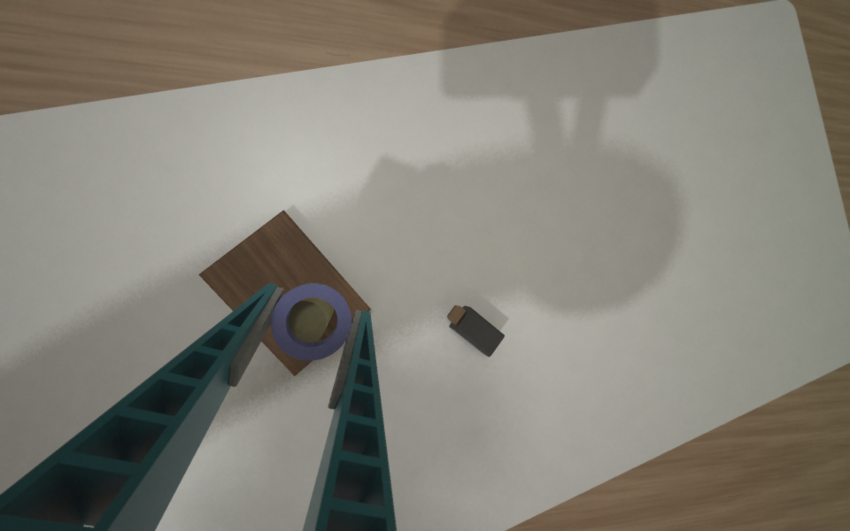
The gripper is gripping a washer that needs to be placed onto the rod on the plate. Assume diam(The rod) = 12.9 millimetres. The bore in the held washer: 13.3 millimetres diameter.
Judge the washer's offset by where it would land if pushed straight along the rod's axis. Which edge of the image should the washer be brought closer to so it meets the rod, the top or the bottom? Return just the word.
bottom
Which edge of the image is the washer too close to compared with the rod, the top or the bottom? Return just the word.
top
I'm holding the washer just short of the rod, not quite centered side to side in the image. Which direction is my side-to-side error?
Rightward.
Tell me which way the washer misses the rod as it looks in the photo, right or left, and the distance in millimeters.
Right, 2.9 millimeters
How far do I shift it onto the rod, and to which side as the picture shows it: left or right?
2.9 mm to the left
